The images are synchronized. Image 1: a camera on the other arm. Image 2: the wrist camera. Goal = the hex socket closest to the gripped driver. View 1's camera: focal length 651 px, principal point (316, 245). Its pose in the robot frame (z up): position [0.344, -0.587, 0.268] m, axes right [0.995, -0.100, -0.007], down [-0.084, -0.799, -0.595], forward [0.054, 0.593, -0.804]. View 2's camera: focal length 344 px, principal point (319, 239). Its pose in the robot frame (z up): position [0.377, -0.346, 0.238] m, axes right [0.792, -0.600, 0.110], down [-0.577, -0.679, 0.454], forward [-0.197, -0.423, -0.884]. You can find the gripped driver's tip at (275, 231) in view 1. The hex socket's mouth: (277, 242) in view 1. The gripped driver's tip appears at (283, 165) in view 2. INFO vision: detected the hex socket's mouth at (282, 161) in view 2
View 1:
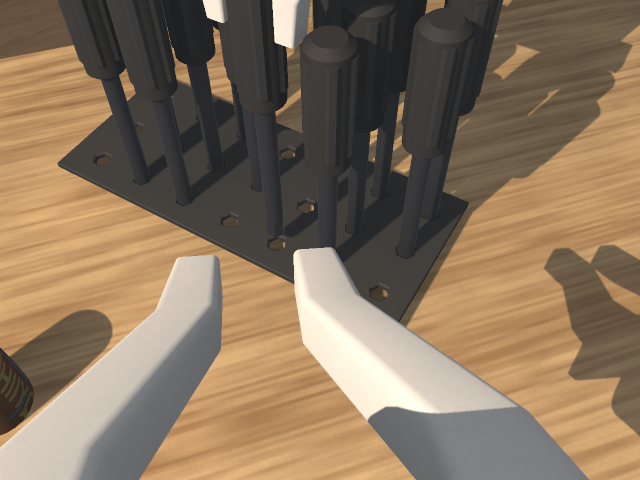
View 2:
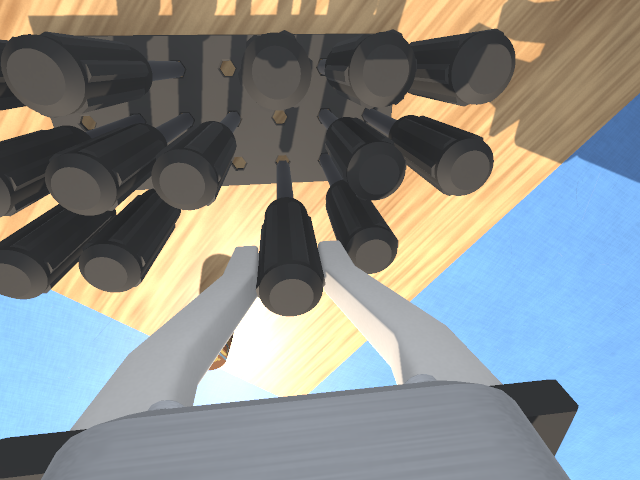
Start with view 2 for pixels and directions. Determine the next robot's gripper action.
It's lined up and straight, so push it straight in.
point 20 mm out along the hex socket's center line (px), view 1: (274, 217)
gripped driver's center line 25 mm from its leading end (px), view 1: (272, 197)
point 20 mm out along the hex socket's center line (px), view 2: (283, 169)
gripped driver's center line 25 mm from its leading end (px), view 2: (283, 177)
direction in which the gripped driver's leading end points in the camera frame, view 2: [-0.11, -0.45, 0.88]
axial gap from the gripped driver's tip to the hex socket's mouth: 9 mm
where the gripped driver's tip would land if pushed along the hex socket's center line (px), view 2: (282, 162)
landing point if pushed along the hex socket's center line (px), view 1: (276, 243)
